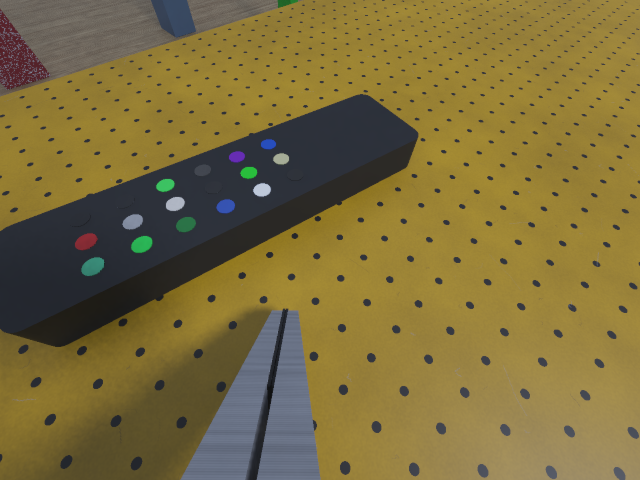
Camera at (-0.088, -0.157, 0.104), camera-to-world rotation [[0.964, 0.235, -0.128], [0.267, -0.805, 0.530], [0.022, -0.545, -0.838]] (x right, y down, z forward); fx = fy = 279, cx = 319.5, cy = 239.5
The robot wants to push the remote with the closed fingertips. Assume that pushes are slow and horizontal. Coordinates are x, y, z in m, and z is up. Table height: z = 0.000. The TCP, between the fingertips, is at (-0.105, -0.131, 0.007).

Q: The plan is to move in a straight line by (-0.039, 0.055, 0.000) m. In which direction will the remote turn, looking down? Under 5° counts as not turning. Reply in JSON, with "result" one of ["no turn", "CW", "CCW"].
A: {"result": "no turn"}

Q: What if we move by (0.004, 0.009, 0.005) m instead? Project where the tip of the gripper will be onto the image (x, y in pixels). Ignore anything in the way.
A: (304, 295)

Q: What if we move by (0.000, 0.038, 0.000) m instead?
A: (315, 233)

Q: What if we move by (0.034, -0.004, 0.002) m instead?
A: (383, 358)
